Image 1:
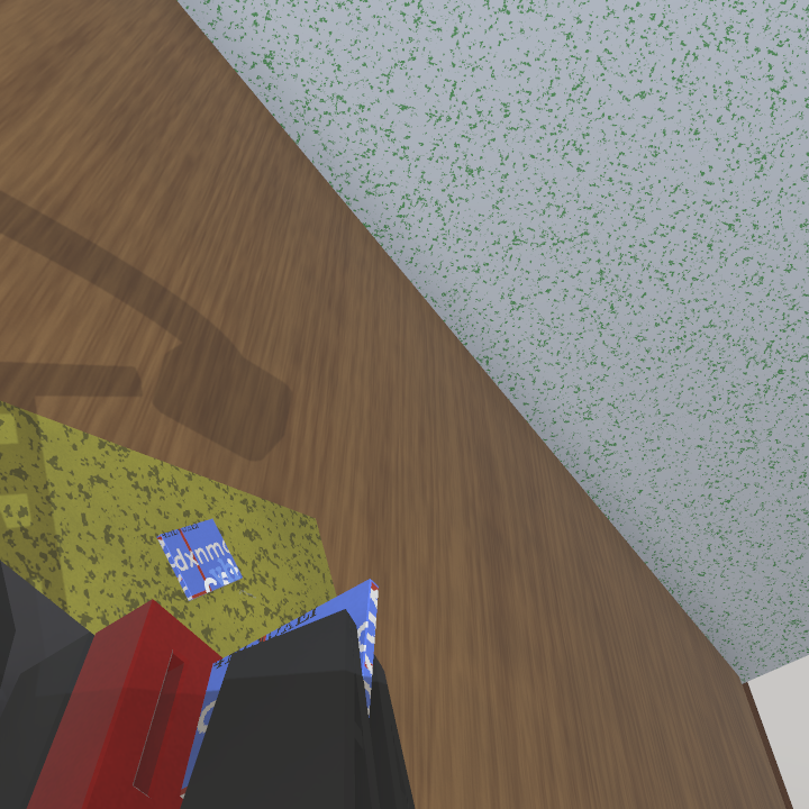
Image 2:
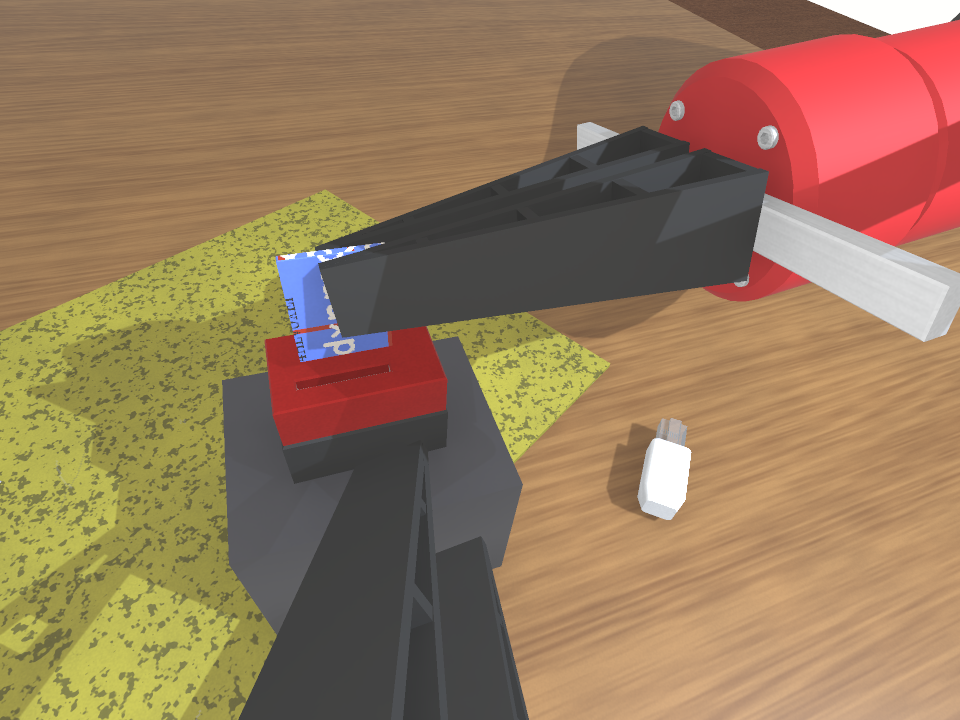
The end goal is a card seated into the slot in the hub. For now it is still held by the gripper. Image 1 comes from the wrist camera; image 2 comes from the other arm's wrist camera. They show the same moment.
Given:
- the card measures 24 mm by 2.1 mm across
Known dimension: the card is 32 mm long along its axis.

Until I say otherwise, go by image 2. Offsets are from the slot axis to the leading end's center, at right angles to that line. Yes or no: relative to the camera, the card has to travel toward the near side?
Yes

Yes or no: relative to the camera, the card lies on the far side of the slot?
Yes

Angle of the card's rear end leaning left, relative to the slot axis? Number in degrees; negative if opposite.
0

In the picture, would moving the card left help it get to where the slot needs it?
Yes

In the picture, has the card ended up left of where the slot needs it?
No
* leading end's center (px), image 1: (201, 729)
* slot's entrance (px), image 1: (163, 718)
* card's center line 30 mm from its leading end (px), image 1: (359, 648)
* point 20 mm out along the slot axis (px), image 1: (262, 664)
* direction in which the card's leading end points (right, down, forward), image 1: [-0.80, 0.49, 0.34]
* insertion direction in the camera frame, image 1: [-0.80, 0.50, 0.34]
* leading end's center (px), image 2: (346, 351)
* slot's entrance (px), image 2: (343, 375)
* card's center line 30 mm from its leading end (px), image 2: (333, 258)
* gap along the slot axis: 5.0 mm
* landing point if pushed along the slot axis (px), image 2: (348, 364)
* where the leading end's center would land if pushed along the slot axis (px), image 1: (177, 742)
